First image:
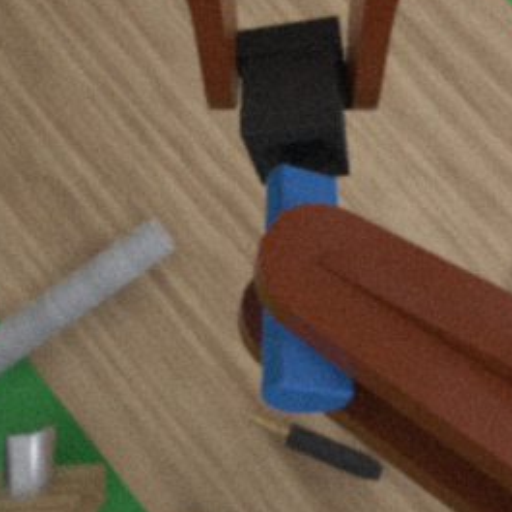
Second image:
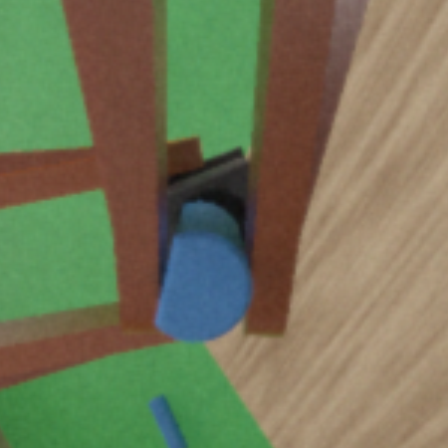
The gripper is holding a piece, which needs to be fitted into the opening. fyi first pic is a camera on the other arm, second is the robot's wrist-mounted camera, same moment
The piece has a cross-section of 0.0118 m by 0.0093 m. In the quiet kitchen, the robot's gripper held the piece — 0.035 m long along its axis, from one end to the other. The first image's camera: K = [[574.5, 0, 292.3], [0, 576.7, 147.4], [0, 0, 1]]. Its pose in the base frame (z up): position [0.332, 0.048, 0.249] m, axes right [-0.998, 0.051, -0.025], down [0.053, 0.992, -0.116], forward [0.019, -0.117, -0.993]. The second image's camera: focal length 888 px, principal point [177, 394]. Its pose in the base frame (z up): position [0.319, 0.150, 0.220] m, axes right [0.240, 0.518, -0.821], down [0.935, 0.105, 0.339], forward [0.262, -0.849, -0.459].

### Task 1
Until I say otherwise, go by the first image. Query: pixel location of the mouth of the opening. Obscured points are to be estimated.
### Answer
[298, 157]
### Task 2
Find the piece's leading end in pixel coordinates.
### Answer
[301, 180]
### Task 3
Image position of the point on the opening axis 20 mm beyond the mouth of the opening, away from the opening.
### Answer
[302, 261]
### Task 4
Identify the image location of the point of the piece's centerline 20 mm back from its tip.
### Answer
[304, 289]
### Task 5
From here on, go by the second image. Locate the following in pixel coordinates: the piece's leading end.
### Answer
[199, 244]
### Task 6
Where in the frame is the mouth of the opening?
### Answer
[217, 236]
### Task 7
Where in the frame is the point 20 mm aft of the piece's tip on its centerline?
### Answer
[197, 265]
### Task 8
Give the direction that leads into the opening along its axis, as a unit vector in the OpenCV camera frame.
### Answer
[-0.07, -0.26, 0.96]
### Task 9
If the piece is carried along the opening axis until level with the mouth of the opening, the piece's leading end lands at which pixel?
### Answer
[195, 239]
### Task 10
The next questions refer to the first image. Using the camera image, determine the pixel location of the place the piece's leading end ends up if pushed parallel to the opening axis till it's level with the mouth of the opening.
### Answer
[299, 146]
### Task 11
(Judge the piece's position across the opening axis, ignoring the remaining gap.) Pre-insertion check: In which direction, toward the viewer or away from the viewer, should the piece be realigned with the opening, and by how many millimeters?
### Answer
Away from the viewer, 3 mm
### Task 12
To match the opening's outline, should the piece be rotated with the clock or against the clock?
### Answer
against
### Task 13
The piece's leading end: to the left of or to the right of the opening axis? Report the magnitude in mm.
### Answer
0 mm
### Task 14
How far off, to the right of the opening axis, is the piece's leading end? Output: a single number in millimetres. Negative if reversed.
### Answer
0
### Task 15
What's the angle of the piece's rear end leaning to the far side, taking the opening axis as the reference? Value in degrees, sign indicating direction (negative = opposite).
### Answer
-6
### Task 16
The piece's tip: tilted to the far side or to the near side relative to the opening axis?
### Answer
far side
